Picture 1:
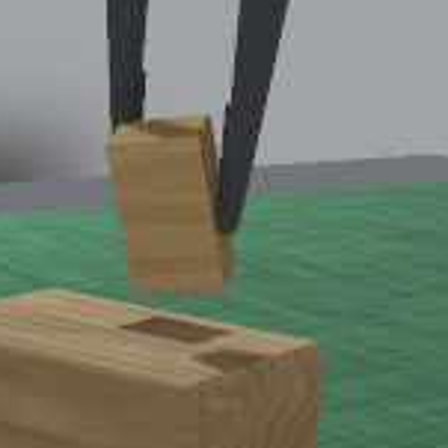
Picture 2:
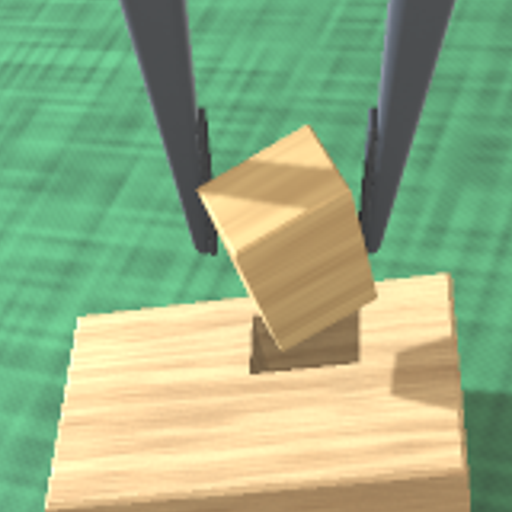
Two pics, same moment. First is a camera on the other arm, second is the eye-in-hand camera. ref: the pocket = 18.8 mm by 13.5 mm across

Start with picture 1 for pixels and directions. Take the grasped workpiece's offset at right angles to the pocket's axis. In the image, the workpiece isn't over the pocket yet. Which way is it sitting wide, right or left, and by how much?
Right, 1.8 mm
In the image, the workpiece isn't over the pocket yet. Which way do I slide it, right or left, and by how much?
Left, 1.8 mm
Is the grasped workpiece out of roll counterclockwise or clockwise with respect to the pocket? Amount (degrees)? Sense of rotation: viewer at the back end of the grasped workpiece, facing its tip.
24.6 deg counterclockwise
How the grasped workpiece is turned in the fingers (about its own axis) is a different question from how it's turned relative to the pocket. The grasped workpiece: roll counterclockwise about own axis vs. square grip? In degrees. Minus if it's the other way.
26.7
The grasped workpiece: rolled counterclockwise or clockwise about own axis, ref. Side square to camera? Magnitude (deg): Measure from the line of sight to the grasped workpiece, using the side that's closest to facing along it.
15.5 deg clockwise
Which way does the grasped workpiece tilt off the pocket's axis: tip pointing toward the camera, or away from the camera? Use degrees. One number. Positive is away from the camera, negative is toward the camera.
12.9
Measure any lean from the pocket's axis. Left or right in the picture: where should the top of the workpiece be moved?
Right
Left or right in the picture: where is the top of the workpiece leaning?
Left
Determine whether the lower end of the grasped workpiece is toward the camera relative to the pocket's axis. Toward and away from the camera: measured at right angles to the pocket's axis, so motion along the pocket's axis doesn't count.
Yes
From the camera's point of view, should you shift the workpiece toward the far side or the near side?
The far side
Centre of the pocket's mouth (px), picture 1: (175, 329)
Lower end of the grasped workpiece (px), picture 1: (186, 280)
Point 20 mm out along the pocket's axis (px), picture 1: (177, 226)
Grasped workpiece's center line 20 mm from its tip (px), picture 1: (167, 182)
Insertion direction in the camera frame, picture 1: [-0.02, 0.99, 0.14]
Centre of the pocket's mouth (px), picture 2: (305, 338)
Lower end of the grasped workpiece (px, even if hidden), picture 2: (313, 297)
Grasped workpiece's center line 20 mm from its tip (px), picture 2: (287, 230)
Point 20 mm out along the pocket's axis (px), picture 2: (283, 249)
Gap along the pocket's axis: 10.3 mm
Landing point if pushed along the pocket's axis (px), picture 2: (322, 341)
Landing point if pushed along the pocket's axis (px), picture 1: (184, 333)
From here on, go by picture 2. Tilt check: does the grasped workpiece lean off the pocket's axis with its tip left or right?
Right
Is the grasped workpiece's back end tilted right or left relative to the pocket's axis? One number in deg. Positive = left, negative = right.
4.4
